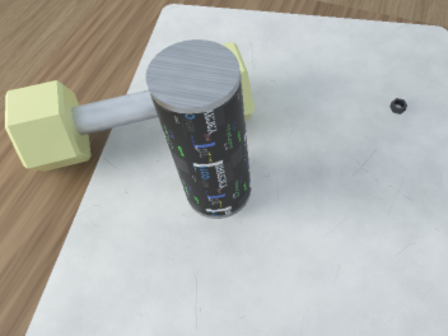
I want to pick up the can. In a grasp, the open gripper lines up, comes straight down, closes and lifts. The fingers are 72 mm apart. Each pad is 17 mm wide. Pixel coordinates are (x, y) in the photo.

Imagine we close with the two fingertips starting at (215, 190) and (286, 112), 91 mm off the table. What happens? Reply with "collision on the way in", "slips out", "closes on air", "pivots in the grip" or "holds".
closes on air
